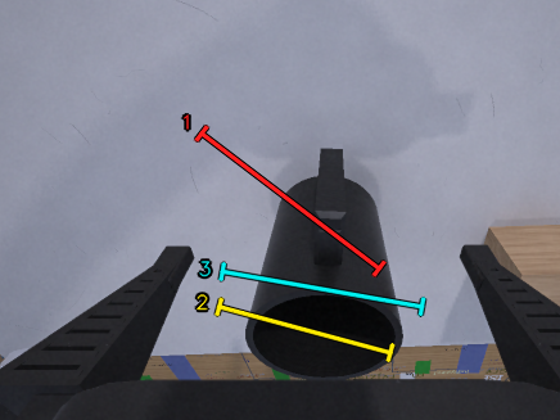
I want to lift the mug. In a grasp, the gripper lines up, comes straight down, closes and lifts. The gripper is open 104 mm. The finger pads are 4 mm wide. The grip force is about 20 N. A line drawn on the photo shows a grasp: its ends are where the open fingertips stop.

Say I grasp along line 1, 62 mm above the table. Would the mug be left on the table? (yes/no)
yes
